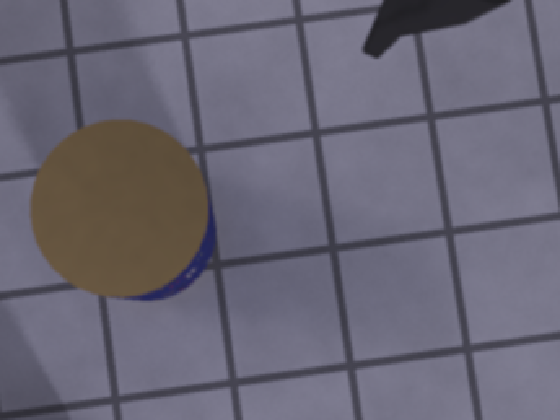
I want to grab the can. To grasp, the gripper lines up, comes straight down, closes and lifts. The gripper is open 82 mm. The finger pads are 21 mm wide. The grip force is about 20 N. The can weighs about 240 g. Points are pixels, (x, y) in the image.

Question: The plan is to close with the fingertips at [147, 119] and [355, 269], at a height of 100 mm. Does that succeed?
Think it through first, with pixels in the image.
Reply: Way in: a finger hits the can at [118, 132].
Answer: No
